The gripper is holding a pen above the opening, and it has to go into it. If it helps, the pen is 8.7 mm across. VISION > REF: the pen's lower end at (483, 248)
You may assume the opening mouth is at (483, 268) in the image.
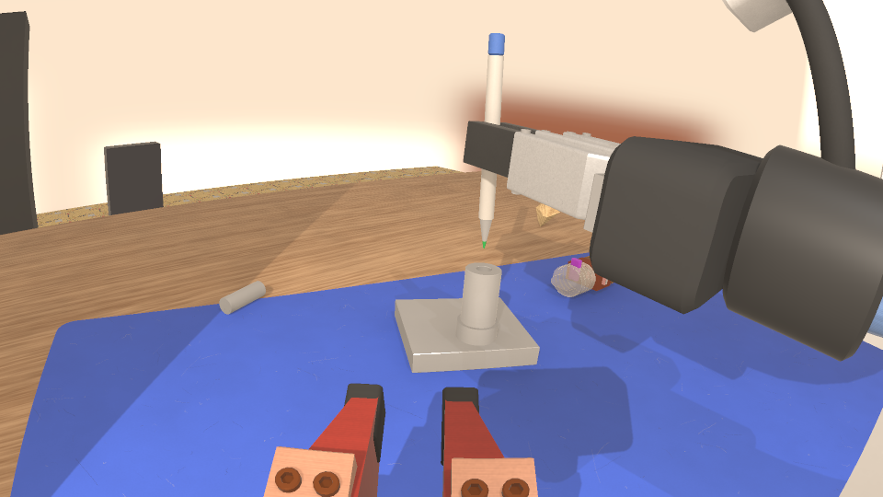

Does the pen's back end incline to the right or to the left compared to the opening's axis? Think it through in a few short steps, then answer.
Bottom at (483, 248)
50 mm back along its center line: (489, 163)
If it were straight, that would be at (492, 163)
The difference has a component of 3.0 px to the left
At about 1.79 px/mm, that's 3.0 / 1.79 = 1.7 mm
Its back end leans asin(1.7 / 50) = 2° that way, so its bottom points to the right
Answer: left
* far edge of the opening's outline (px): (484, 266)
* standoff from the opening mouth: 13.0 mm
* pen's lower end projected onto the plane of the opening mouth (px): (481, 268)
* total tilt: 3 deg
